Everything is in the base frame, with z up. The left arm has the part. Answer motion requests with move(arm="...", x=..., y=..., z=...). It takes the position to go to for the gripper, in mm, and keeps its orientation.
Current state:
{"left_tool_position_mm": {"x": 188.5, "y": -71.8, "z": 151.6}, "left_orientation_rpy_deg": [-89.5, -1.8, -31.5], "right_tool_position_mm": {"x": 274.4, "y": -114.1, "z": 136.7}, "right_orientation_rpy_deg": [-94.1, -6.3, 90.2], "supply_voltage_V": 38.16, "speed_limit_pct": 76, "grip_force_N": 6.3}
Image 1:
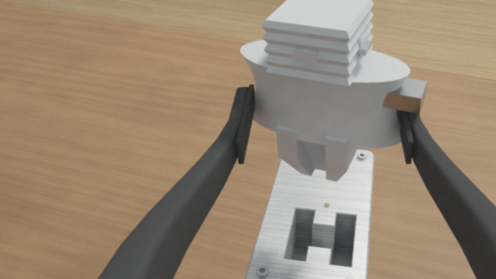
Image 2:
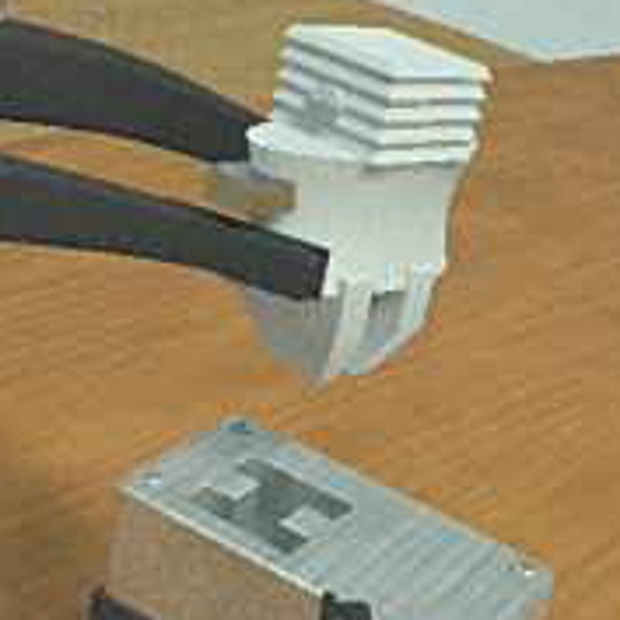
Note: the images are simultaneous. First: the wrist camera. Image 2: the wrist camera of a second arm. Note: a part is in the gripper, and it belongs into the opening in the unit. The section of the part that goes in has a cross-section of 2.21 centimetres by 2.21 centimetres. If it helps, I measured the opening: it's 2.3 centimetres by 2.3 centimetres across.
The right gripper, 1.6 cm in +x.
move(arm="right", x=290.4, y=-114.1, z=136.7)
